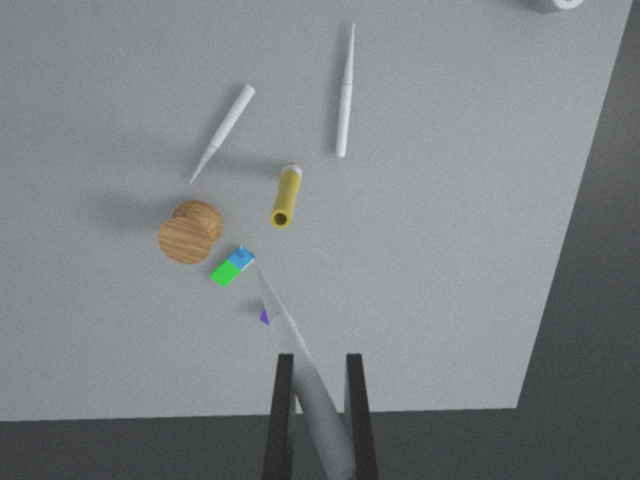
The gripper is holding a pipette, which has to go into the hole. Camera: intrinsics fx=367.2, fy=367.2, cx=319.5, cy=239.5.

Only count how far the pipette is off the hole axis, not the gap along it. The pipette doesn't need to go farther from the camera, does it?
Yes, it does.

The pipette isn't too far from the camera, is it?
No, it isn't.

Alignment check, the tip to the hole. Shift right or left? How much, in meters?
right, 0.0056 m
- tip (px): [254, 263]
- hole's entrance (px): [280, 219]
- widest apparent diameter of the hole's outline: 14 px
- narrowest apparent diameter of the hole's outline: 12 px
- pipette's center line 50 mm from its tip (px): [294, 354]
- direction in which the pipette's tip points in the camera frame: [-0.36, -0.43, 0.83]
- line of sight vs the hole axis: 24 degrees
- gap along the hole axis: 0.0615 m
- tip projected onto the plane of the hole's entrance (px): [273, 204]
